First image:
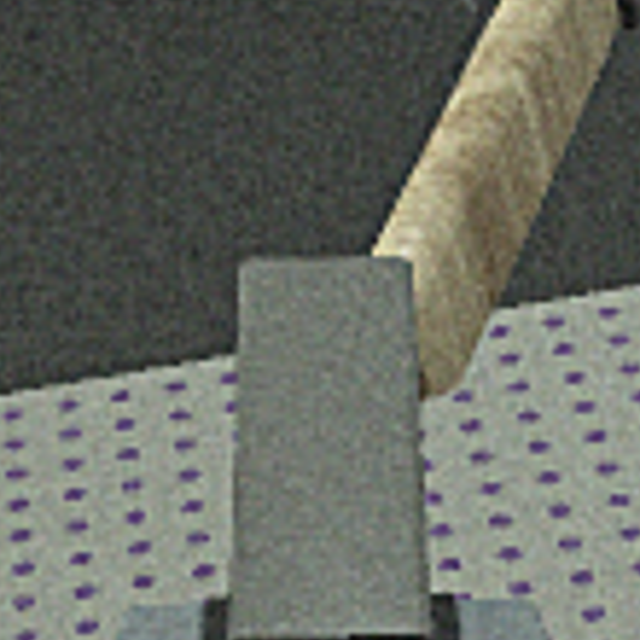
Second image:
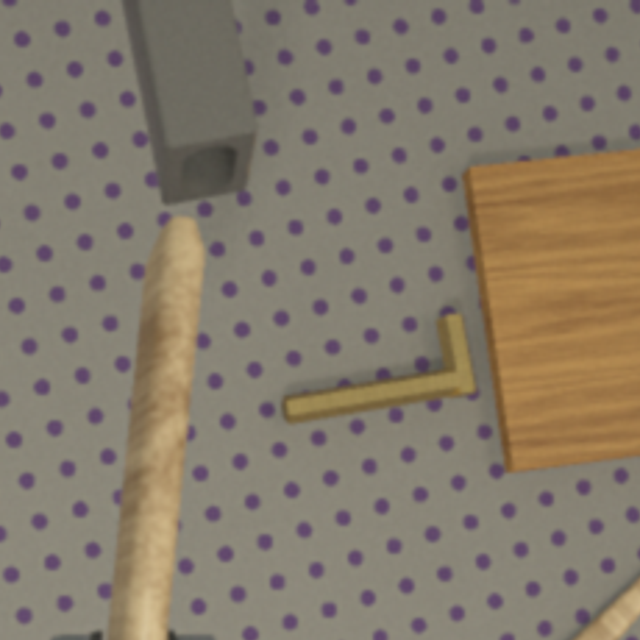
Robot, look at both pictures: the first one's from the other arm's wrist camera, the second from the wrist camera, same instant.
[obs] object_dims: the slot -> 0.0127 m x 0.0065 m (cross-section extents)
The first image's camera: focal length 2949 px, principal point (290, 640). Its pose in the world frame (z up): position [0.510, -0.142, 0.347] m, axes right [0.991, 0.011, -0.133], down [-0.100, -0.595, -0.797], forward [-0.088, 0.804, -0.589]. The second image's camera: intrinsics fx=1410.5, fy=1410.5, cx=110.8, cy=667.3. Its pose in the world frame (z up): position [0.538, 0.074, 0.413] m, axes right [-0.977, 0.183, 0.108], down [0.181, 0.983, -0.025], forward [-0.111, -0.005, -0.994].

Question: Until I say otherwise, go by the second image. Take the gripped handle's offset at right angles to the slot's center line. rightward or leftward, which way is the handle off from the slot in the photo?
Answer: leftward
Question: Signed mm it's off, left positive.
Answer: 5 mm
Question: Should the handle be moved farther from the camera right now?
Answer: No
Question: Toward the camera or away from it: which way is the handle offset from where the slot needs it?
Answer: Away
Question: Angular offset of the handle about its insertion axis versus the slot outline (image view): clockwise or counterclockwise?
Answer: clockwise
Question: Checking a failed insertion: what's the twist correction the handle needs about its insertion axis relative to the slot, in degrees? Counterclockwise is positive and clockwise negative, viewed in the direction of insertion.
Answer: 17°
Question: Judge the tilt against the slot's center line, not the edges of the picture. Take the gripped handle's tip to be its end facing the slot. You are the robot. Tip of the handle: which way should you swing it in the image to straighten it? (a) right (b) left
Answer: b
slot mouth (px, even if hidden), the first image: (327, 367)
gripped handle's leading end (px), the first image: (397, 360)
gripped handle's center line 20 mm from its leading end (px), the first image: (472, 200)
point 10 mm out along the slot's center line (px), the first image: (326, 279)
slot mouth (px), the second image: (208, 170)
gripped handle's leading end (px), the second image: (177, 227)
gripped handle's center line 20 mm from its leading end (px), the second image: (161, 391)
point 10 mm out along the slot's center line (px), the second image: (225, 252)
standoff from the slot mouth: 5 mm
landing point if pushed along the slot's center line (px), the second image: (170, 188)
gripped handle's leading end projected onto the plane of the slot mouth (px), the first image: (398, 404)
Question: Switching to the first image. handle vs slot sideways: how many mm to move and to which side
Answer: 4 mm, left
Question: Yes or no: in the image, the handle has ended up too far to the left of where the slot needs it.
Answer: No
